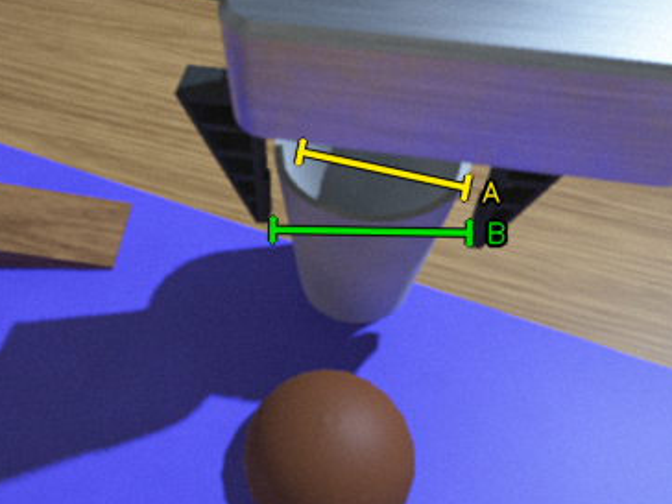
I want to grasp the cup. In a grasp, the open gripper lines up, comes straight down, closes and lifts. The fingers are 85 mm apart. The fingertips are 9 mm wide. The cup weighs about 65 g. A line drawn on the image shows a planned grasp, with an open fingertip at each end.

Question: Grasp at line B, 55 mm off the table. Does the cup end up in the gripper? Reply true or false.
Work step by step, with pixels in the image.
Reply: Open fingertips: (272, 229) and (469, 232)
Way in: clear.
The fingers overlap it by 31 mm from their tips.
Width at the pads: 72 mm
Once gripped, the pads press on it about 5° from head-on.
Weight: about 65 g
Center of mass: (361, 225), 17 mm horizontally from the middle of where it's gripped
The pads can hold that.
Answer: true
